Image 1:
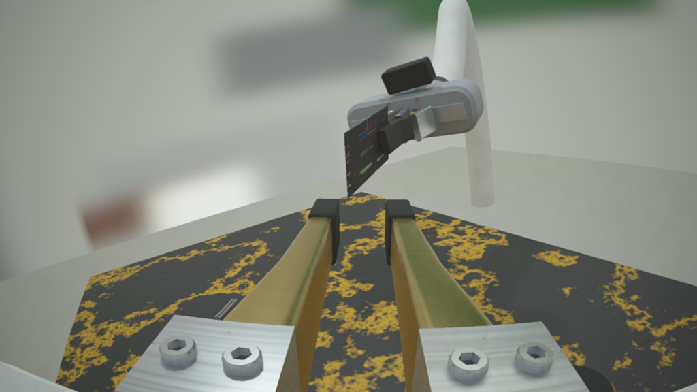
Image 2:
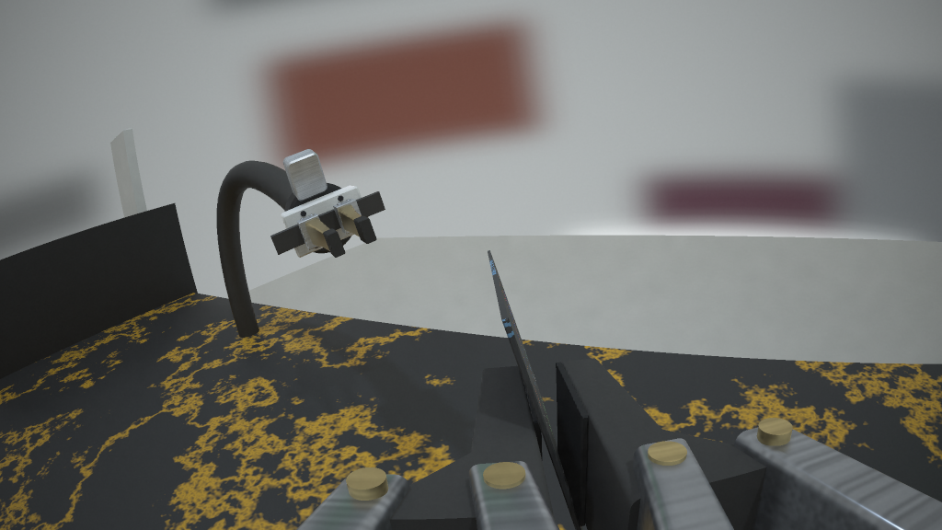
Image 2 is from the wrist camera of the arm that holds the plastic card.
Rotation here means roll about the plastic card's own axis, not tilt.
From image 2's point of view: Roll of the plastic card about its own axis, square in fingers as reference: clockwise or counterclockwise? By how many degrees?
Counterclockwise, 15°

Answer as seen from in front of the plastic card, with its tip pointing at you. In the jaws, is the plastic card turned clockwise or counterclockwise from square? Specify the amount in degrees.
Clockwise, 15°

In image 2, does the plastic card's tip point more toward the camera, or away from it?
Away
